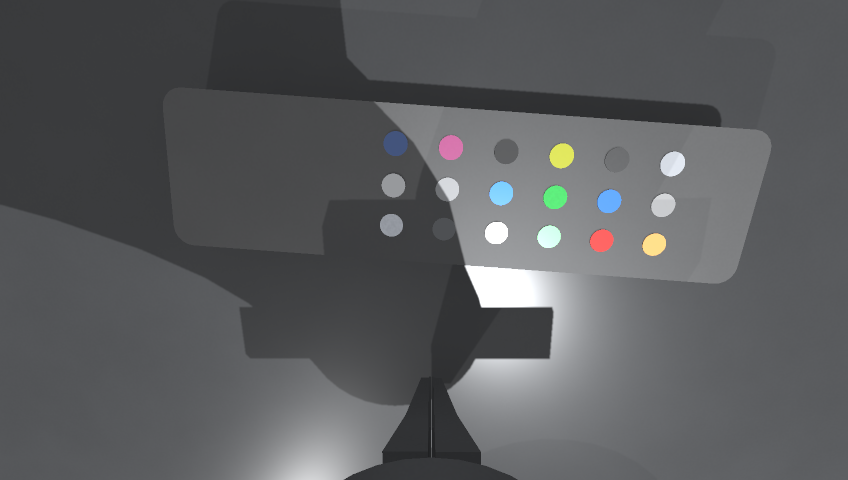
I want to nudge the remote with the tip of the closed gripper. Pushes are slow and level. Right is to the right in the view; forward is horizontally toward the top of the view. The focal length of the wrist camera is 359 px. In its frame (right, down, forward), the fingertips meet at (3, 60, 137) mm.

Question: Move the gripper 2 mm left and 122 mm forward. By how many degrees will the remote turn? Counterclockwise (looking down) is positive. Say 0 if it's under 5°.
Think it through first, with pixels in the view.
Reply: The push goes from (431, 396) to (425, 45).
In the view, it goes mostly up.
The center of mass is at (458, 187).
The push's line passes left of the center of mass.
Pushing up, left of the center of mass, turns it clockwise.
Answer: -40

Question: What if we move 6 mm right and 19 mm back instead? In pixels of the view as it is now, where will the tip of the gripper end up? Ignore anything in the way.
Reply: (447, 438)

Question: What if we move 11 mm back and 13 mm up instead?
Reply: (431, 448)

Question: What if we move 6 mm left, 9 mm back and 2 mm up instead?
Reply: (415, 420)
